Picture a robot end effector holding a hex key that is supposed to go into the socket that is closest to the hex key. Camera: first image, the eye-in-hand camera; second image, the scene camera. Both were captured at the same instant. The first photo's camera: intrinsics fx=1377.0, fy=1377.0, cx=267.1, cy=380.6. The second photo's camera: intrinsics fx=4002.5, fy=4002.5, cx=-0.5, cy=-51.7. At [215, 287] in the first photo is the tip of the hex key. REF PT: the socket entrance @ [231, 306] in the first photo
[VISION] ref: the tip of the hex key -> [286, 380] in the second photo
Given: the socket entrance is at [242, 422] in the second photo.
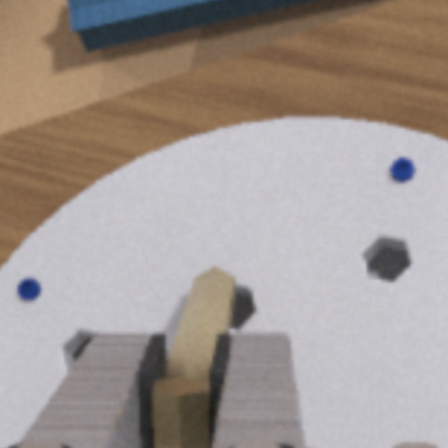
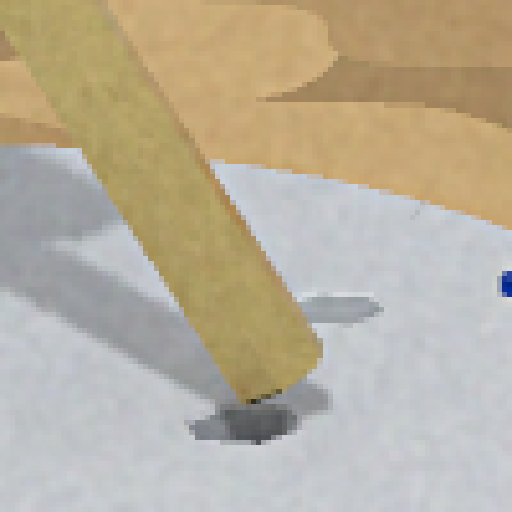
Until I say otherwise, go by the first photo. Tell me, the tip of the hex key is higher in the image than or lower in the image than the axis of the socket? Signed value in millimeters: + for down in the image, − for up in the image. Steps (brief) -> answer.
Tip at [215, 287], socket at [231, 306]
Gap along the axis ≈ 3.1 mm
Pushed straight in, it lands at [219, 292]
Its miss has a component of 14.3 px up in the image
Scale that way ≈ 5.58 px/mm
Offset = 14.3 / 5.58 = 2.6 mm
Final answer: -2.6
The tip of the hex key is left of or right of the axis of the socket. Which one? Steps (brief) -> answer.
Tip at [215, 287], socket at [231, 306]
Gap along the axis ≈ 3.1 mm
Pushed straight in, it lands at [219, 292]
Its miss has a component of 12.2 px left
Scale that way ≈ 5.64 px/mm
Offset = 12.2 / 5.64 = 2.2 mm
Final answer: Left
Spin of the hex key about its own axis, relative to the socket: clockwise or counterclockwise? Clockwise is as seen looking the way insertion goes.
Clockwise
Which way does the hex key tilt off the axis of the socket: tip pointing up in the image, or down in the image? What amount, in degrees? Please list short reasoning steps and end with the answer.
Tip at [215, 287]
50 mm back along its center line: [193, 372]
If it were straight, that would be at [124, 185]
The difference has a component of 175.0 px down in the image
At about 7.05 px/mm, that's 175.0 / 7.05 = 24.8 mm
Its rear end leans asin(24.8 / 50) = 30° that way, so its tip points up in the image
Final answer: 30° up
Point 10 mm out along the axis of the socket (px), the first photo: [217, 290]
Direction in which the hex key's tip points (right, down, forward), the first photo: [0.02, -0.29, 0.96]
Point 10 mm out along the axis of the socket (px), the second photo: [239, 293]
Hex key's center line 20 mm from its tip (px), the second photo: [141, 152]
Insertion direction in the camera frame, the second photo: [0.04, 0.97, 0.23]
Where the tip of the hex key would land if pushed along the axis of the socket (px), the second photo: [287, 419]
